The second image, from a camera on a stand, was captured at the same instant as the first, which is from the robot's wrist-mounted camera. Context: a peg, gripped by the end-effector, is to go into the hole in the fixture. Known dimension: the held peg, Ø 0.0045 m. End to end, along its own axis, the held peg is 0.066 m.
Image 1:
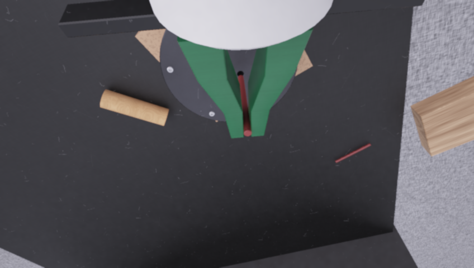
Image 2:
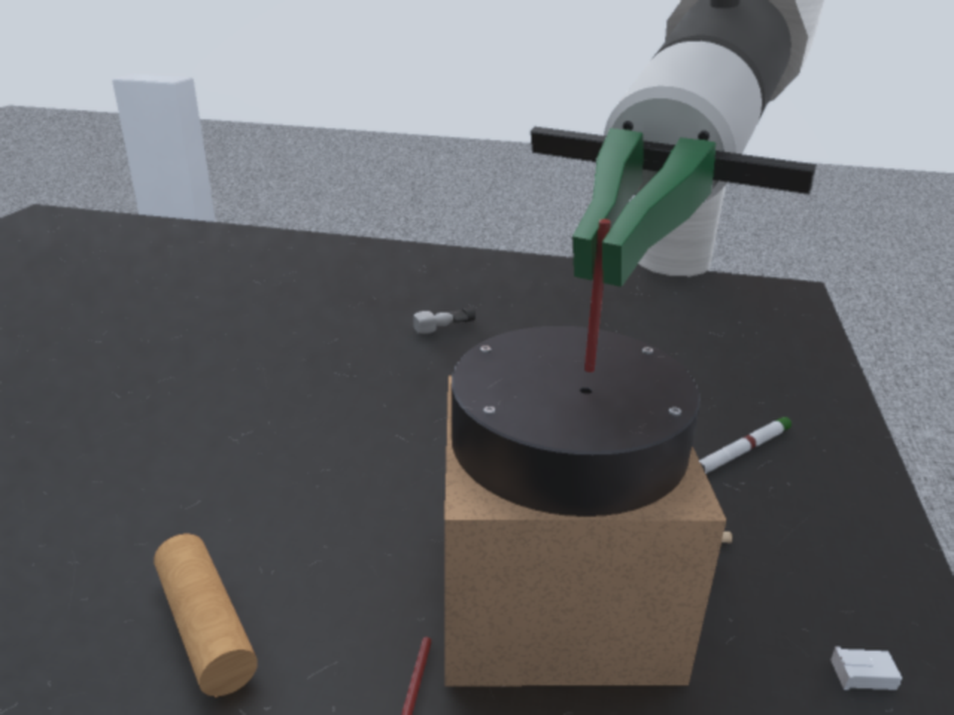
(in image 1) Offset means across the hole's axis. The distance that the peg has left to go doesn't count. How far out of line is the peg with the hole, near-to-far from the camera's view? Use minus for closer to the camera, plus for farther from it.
-1.8 mm

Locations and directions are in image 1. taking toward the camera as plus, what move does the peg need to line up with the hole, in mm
-1.8 mm

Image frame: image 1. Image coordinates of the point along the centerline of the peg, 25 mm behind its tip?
[243, 95]

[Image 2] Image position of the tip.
[589, 370]

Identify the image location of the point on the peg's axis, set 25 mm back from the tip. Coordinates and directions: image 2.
[594, 317]

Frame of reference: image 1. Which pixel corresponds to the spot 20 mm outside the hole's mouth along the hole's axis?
[242, 86]

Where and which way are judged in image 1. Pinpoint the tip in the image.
[240, 77]

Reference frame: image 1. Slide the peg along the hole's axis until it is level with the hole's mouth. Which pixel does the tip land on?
[240, 72]

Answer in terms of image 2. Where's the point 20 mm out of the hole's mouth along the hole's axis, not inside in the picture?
[590, 349]

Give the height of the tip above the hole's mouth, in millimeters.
8.9

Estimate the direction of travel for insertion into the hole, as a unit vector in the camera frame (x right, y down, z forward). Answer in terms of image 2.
[-0.02, 0.88, 0.48]

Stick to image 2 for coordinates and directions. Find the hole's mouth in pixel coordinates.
[586, 390]

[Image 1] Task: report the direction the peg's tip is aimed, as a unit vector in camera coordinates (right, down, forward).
[-0.05, -0.65, 0.76]

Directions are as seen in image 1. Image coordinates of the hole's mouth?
[240, 74]

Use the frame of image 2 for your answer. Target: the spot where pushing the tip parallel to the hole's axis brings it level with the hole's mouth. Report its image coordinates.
[587, 388]
